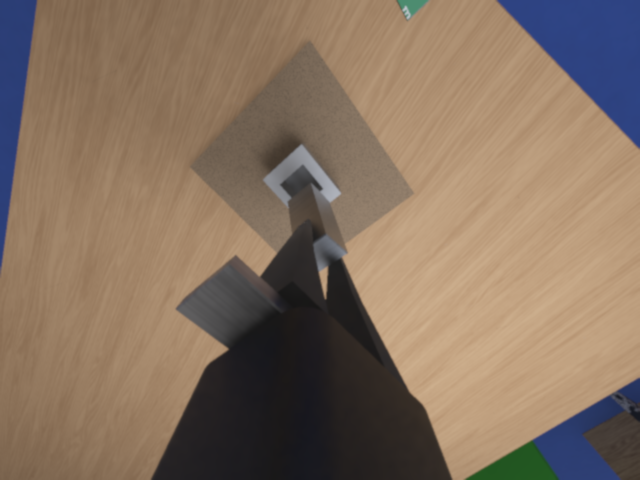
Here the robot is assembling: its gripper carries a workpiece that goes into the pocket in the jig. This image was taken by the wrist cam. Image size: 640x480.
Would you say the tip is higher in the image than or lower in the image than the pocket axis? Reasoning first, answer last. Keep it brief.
Tip at [308, 201], pocket at [301, 186]
Gap along the axis ≈ 16.9 mm
Pushed straight in, it lands at [309, 196]
Its miss has a component of 9.7 px down in the image
Scale that way ≈ 1.03 px/mm
Offset = 9.7 / 1.03 = 9.4 mm
=> lower

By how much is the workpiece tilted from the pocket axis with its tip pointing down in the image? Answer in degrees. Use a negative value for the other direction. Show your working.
Tip at [308, 201]
50 mm back along its center line: [317, 237]
If it were straight, that would be at [305, 219]
The difference has a component of 19.6 px down in the image
At about 1.25 px/mm, that's 19.6 / 1.25 = 15.7 mm
Its back end leans asin(15.7 / 50) = 18° that way, so its tip points up in the image
=> -18

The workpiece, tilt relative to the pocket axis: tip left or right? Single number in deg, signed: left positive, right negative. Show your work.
Tip at [308, 201]
50 mm back along its center line: [317, 237]
If it were straight, that would be at [305, 219]
The difference has a component of 11.7 px right
At about 1.35 px/mm, that's 11.7 / 1.35 = 8.7 mm
Its back end leans asin(8.7 / 50) = 10° that way, so its tip points left
=> 10

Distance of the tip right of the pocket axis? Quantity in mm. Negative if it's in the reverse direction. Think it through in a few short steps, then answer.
Tip at [308, 201], pocket at [301, 186]
Gap along the axis ≈ 16.9 mm
Pushed straight in, it lands at [309, 196]
Its miss has a component of 7.6 px right
Scale that way ≈ 1.04 px/mm
Offset = 7.6 / 1.04 = 7.3 mm
=> 7.3

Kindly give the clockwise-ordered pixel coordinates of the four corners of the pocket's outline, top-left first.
[279, 184], [303, 164], [323, 188], [300, 207]

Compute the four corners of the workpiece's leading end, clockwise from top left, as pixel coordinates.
[288, 200], [310, 183], [328, 201], [307, 217]

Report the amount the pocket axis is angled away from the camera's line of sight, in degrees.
13 degrees
